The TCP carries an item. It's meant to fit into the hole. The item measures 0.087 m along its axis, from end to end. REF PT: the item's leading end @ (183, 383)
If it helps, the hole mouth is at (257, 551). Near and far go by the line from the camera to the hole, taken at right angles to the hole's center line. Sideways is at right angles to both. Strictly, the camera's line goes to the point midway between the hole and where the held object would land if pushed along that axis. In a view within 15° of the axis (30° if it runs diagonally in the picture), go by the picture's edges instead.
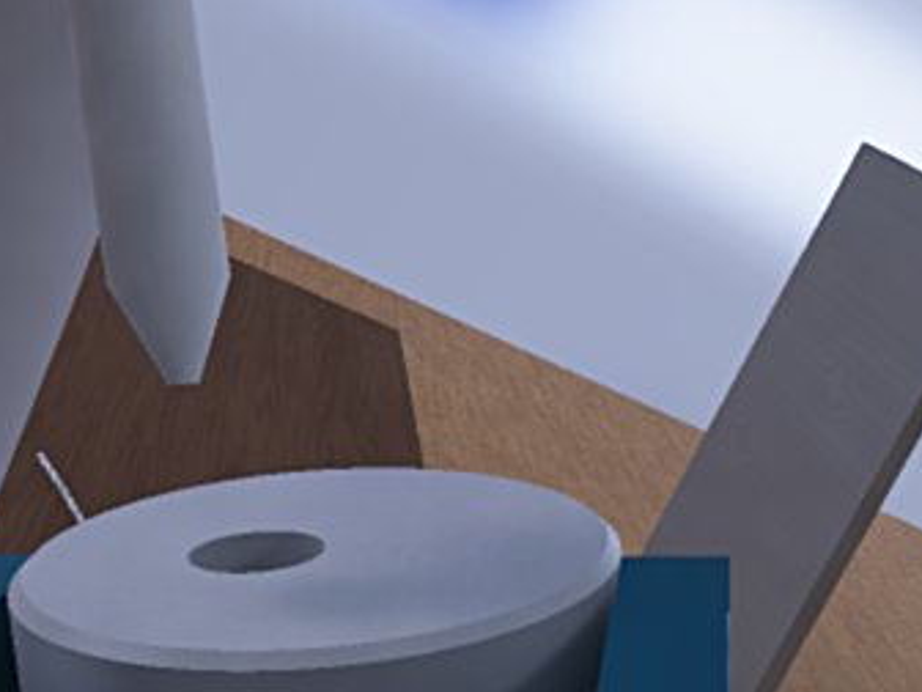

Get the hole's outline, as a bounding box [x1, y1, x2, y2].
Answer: [187, 531, 325, 573]
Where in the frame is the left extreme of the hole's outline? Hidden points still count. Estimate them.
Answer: (187, 558)
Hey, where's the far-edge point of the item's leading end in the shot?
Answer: (184, 383)
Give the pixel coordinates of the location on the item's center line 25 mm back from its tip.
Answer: (135, 39)
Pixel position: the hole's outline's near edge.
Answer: (260, 572)
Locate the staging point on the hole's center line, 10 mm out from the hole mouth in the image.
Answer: (246, 433)
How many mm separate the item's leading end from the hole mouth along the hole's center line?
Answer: 15.9 mm
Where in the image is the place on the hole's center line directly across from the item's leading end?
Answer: (239, 361)
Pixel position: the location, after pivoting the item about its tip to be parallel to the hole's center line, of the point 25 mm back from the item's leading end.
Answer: (147, 32)
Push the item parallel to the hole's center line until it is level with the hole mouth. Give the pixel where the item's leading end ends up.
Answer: (204, 585)
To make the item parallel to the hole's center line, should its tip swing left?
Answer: yes
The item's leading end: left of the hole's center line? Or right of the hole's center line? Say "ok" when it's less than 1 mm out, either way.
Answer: left
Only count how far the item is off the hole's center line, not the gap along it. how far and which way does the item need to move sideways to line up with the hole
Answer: 4.2 mm right
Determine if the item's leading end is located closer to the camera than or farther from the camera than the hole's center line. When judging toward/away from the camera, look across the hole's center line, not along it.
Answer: closer
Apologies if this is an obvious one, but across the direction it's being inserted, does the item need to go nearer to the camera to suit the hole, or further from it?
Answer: further
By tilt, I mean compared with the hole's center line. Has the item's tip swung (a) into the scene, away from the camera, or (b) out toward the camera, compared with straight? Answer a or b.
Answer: b
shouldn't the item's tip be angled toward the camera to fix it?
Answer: no
